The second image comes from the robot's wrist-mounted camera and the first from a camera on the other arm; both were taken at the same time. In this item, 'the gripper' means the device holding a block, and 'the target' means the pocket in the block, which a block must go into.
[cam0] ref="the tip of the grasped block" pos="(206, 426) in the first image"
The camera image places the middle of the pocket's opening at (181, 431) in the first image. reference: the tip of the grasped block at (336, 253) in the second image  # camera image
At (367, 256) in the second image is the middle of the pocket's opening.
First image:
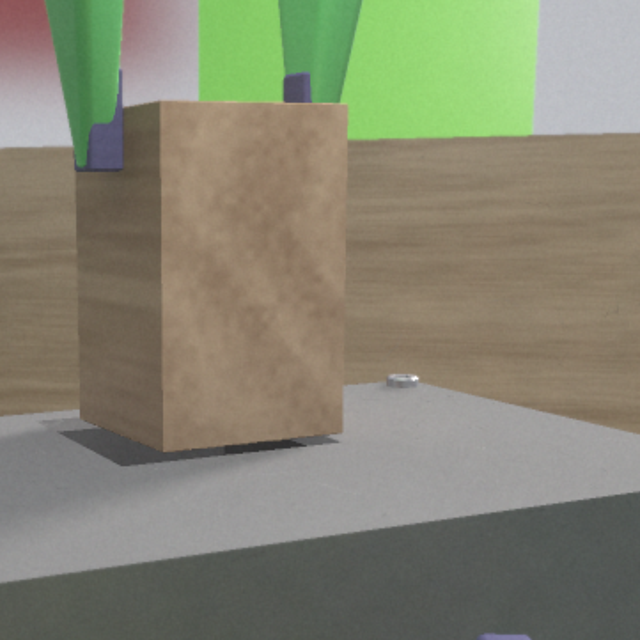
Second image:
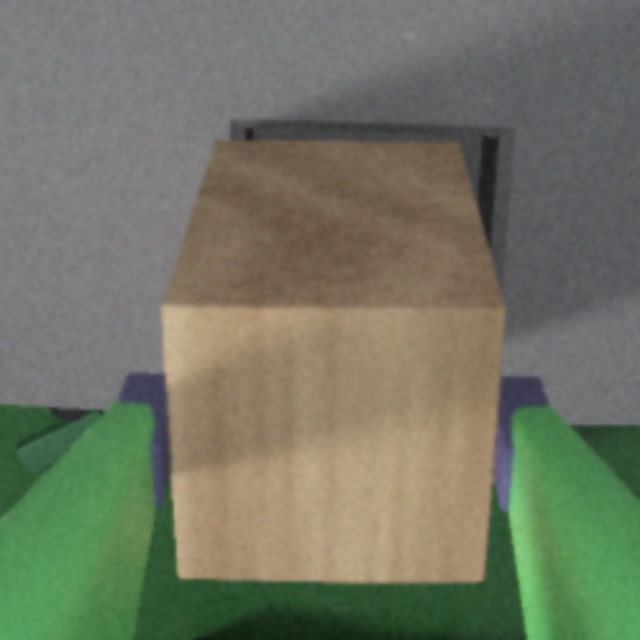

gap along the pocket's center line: 0.5 mm
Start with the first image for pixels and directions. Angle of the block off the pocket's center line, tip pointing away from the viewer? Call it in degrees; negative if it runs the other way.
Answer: -1
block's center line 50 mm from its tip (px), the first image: (205, 142)
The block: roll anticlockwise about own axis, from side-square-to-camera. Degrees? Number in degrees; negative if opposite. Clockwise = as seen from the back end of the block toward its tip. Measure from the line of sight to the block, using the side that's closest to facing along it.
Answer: 29
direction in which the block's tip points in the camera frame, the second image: [0.01, -0.31, 0.95]
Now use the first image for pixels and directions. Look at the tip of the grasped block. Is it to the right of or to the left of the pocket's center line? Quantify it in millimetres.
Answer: right, 4.4 mm
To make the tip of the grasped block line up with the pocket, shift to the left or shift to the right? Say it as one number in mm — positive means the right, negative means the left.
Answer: -4.4
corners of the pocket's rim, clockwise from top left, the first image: (49, 422), (224, 405), (326, 441), (128, 462)
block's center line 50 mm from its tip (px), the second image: (332, 429)
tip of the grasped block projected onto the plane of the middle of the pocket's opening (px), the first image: (206, 429)
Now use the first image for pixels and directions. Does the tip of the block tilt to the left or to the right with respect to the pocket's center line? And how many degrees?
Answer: 0 deg
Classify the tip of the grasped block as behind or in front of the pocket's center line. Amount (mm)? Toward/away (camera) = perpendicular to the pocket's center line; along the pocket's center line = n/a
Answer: behind, 1.7 mm
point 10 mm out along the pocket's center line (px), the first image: (181, 376)
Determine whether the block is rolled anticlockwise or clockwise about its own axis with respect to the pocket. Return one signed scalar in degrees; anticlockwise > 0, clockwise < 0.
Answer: 1
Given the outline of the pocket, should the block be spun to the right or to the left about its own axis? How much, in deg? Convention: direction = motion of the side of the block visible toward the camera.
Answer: left, 1 deg
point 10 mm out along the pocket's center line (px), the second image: (369, 282)
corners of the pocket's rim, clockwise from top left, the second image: (244, 132), (501, 140), (482, 370), (242, 363)
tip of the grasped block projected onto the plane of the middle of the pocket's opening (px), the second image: (336, 252)
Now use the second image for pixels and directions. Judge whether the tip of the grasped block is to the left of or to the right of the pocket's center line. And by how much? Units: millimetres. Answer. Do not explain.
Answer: left, 4.6 mm
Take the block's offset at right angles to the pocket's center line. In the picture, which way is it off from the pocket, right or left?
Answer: left
